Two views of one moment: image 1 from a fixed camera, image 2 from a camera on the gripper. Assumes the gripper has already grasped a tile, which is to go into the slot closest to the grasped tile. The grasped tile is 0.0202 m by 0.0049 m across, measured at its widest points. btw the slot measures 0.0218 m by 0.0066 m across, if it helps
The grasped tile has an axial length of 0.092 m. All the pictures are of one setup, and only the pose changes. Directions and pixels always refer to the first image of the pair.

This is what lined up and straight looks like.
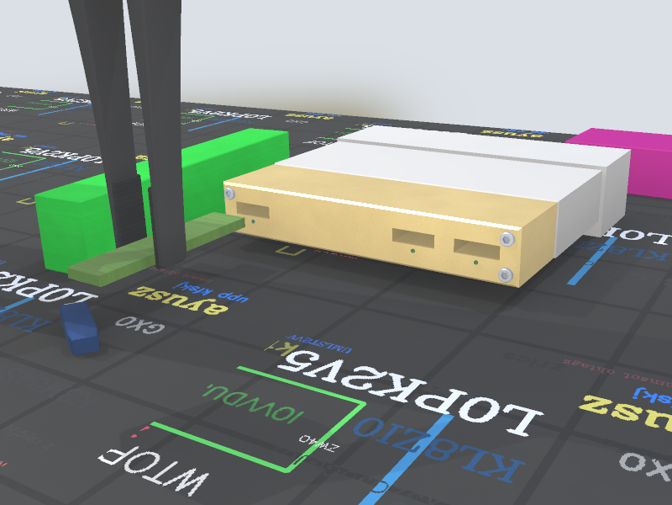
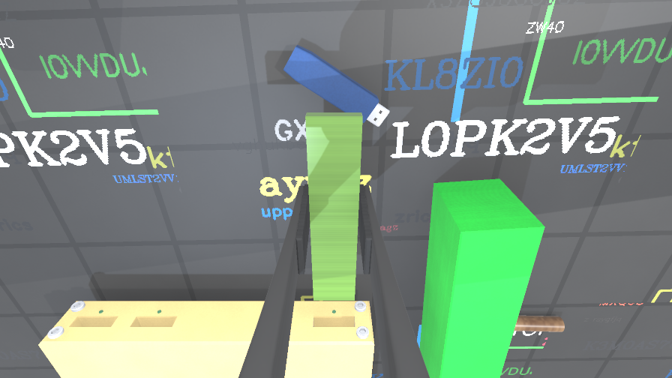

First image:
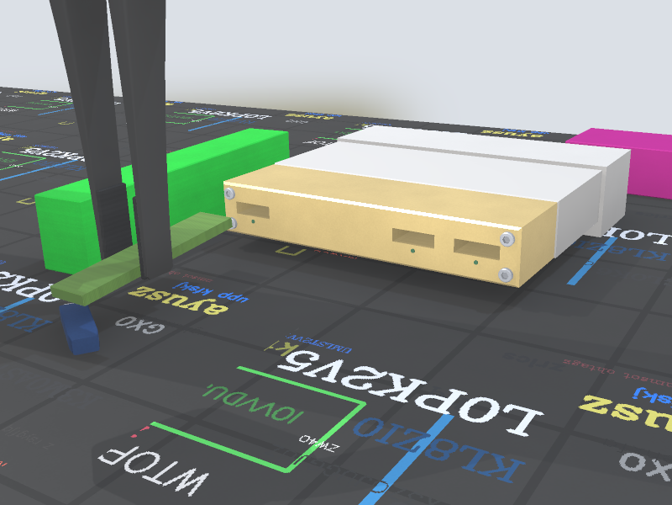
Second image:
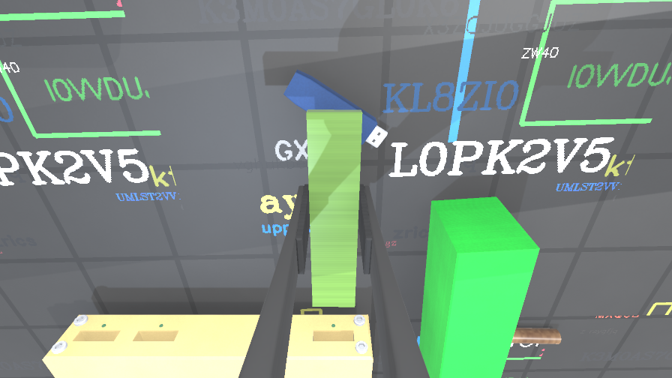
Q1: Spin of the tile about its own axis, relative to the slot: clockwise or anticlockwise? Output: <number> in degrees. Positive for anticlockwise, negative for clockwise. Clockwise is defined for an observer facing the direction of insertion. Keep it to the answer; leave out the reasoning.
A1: 0
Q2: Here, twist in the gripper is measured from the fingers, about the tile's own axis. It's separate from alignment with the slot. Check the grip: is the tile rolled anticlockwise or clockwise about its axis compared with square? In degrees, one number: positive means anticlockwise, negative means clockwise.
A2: 0
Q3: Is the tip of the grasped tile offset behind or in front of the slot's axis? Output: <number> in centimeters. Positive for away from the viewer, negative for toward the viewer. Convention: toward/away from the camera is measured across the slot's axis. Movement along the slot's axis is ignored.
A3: -0.09
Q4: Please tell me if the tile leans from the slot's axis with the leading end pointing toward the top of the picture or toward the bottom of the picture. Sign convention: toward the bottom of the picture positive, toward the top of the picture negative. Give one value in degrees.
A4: -4
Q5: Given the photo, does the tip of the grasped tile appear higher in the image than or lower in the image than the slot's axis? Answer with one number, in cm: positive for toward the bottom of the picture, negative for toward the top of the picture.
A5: -0.24
